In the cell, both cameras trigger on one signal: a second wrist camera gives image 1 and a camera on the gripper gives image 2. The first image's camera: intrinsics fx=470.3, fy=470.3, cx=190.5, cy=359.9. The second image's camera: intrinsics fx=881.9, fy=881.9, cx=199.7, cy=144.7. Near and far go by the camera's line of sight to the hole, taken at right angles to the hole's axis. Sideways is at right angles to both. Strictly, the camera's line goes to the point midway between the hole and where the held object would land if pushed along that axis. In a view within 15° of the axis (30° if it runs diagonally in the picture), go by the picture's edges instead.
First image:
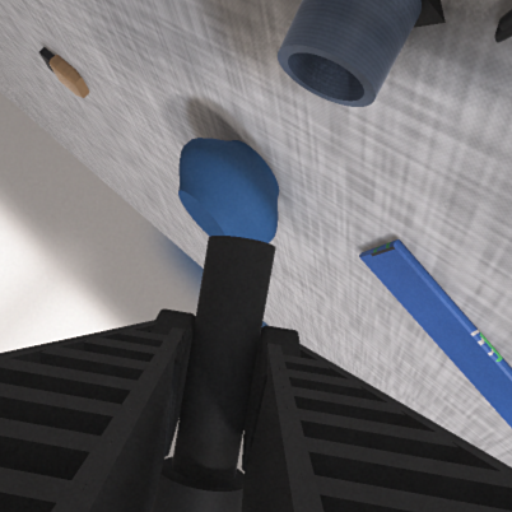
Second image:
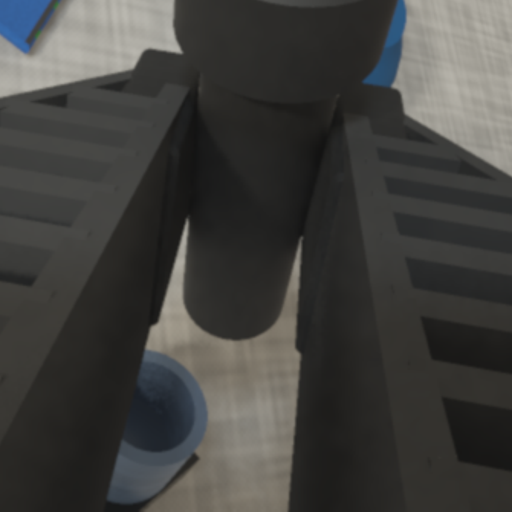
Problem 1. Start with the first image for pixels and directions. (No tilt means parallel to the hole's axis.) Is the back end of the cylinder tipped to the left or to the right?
right
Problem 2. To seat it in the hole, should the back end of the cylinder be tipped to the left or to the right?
left
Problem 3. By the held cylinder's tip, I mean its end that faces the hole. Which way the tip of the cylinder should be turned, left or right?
It should be turned to the right.
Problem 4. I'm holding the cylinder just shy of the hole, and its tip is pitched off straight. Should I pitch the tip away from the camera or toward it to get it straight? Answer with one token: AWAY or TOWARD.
TOWARD
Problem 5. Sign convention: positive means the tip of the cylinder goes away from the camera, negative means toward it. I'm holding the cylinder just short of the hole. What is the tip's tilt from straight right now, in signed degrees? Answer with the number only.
8
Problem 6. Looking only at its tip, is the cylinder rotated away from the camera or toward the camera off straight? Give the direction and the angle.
Away from the camera, 8°
